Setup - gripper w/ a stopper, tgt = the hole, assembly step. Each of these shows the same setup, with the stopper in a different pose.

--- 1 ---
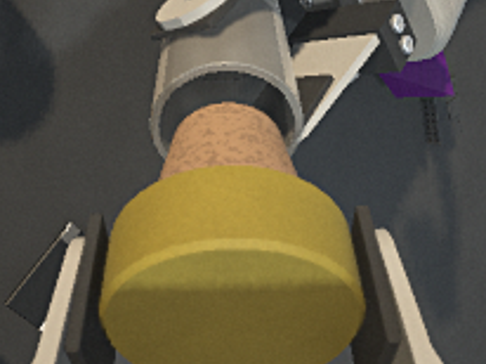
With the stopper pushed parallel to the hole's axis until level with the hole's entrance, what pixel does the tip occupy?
(226, 129)

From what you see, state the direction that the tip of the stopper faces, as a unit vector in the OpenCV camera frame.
[-0.03, -0.66, 0.75]

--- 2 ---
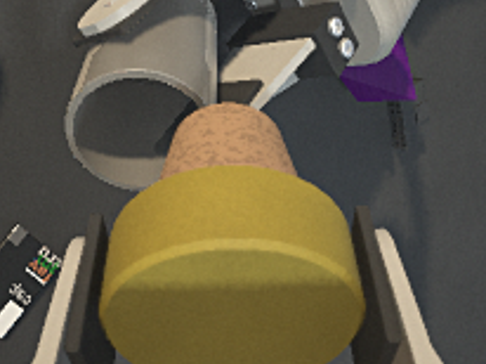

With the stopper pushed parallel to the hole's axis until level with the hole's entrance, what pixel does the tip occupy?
(227, 133)

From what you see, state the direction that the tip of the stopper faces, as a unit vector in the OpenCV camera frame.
[-0.03, -0.66, 0.75]

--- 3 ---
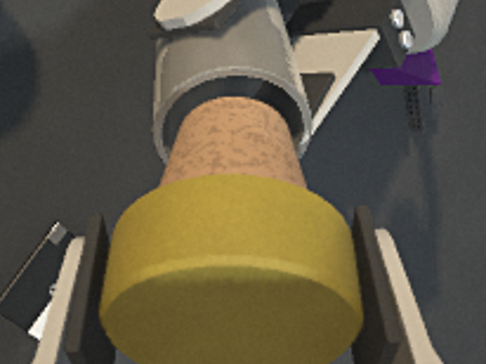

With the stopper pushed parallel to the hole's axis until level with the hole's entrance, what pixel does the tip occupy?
(233, 134)

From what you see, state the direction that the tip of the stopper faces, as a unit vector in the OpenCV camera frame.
[0.01, -0.72, 0.69]

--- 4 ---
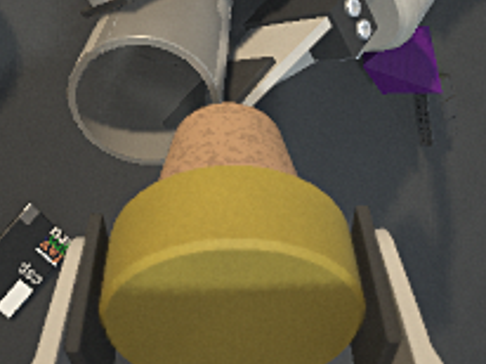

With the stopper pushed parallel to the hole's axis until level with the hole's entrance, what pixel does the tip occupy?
(228, 130)

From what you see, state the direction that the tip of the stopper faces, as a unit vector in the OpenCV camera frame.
[-0.03, -0.66, 0.75]

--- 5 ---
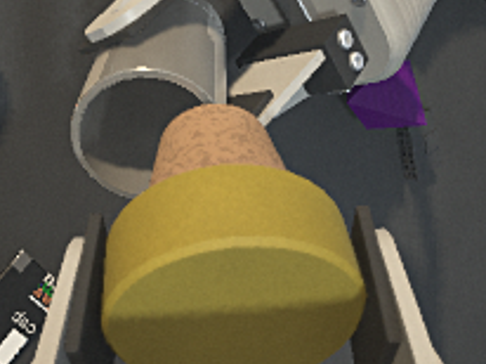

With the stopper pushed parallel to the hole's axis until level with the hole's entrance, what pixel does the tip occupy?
(214, 145)

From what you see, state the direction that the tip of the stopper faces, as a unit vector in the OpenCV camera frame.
[-0.10, -0.65, 0.75]

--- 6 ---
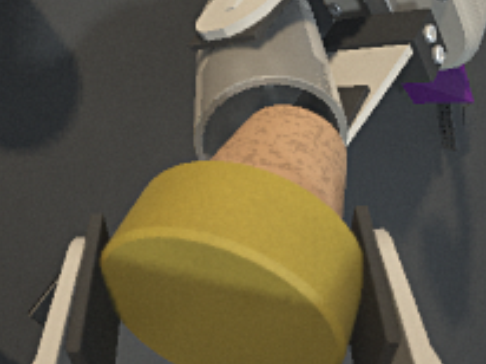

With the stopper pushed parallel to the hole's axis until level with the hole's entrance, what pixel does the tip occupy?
(290, 136)

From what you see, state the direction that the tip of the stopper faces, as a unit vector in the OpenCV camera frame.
[0.34, -0.63, 0.70]
